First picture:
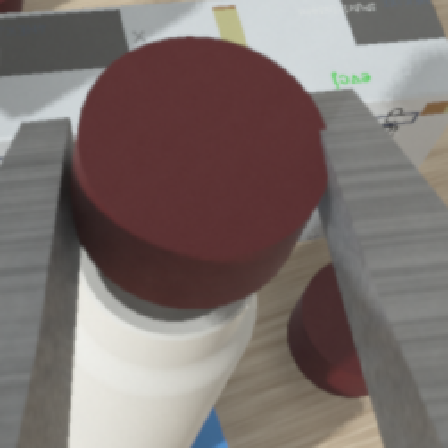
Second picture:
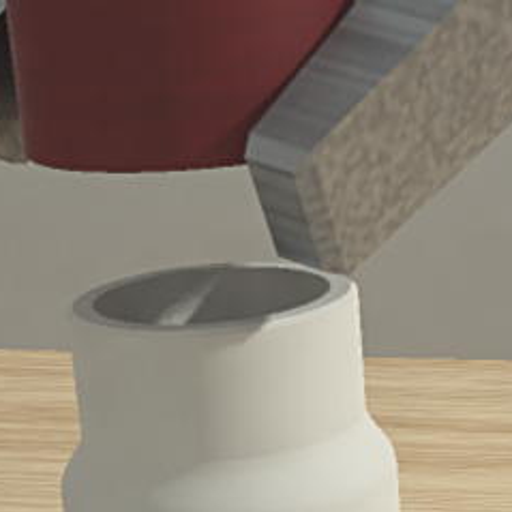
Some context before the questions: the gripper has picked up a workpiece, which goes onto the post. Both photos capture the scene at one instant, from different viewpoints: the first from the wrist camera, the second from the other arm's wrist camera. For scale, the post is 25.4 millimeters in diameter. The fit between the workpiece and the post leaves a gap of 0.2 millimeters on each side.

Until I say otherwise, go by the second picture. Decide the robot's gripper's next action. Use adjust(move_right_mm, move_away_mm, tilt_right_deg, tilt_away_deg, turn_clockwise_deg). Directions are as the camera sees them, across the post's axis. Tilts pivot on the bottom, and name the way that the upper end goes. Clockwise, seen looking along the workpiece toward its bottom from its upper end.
adjust(0.1, 0.1, 0, 0, 0)
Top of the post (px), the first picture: (170, 247)
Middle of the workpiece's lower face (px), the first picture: (186, 200)
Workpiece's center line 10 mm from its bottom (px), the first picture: (199, 161)
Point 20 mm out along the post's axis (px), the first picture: (194, 174)
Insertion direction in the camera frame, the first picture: [-0.20, 0.55, 0.81]
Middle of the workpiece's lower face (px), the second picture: (195, 142)
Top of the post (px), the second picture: (211, 294)
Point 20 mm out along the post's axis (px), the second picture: (188, 57)
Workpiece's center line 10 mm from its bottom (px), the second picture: (183, 19)
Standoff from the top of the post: 13.1 mm
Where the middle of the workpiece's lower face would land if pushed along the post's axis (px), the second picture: (210, 294)
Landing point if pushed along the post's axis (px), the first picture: (171, 246)
